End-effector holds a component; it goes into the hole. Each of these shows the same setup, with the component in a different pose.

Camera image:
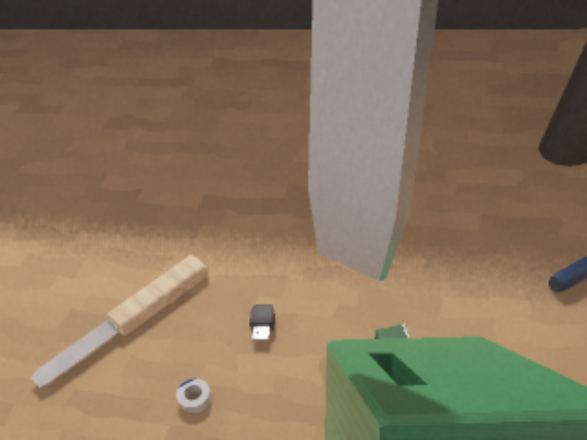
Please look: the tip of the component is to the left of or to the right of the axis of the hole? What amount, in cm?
left, 0.66 cm
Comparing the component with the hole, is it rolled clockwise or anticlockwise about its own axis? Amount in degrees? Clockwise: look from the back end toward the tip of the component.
anticlockwise, 29 deg
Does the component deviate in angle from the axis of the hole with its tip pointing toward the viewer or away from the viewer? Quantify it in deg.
away, 14 deg
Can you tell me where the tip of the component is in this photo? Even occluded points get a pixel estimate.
(350, 266)

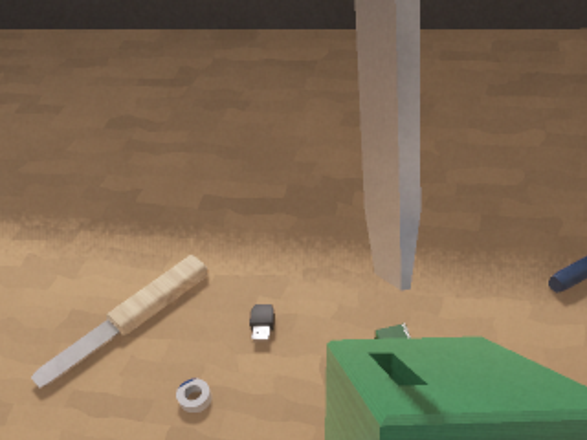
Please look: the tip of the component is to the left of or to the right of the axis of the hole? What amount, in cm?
left, 0.12 cm
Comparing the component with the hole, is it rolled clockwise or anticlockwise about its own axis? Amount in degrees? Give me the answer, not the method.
anticlockwise, 1 deg
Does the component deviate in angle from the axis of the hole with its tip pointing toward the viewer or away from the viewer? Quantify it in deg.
away, 5 deg
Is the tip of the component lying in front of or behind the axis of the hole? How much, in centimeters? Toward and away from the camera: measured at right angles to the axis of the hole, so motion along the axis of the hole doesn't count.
in front, 0.53 cm
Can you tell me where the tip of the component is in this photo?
(391, 280)
